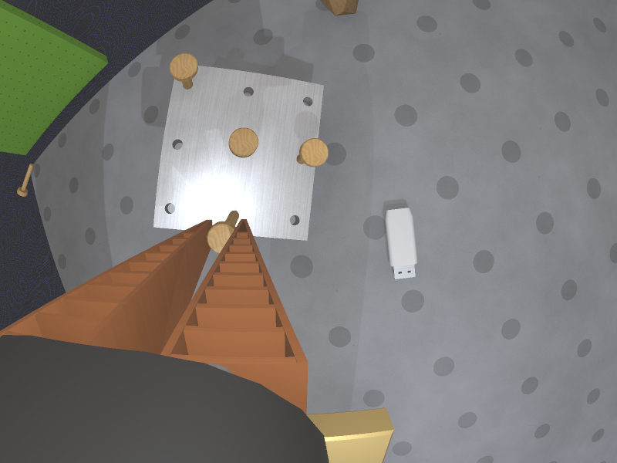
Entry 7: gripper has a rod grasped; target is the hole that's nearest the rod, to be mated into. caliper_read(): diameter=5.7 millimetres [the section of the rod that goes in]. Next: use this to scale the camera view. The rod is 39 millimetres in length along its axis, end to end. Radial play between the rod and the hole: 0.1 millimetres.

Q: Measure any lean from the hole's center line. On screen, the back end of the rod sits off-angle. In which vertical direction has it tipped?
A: Down
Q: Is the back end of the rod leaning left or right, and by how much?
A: Left, 10.5°
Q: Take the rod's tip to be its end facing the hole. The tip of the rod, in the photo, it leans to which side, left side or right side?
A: right
